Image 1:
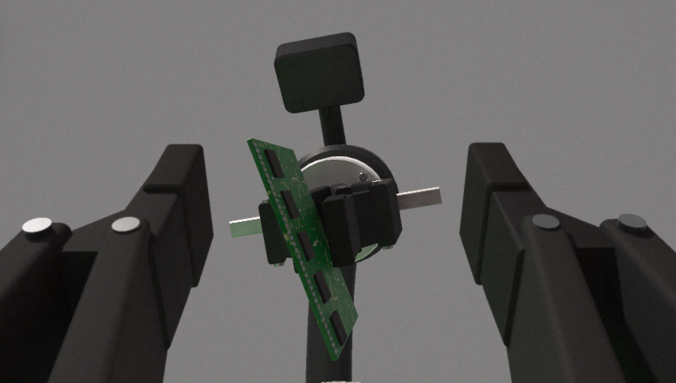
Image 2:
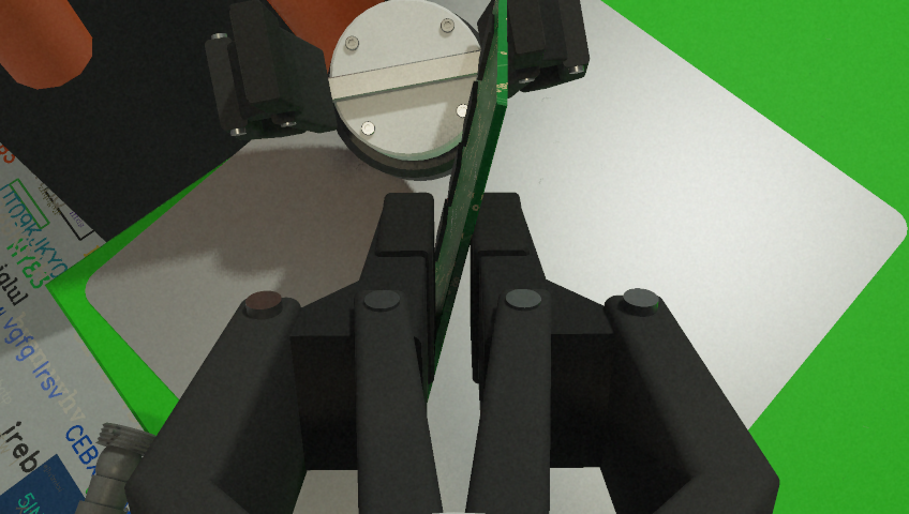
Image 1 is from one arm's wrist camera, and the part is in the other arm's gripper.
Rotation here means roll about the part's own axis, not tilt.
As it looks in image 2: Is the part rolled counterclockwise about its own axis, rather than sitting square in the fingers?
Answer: no

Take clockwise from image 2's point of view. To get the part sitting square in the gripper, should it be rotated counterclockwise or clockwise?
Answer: counterclockwise

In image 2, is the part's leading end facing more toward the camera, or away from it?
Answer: away
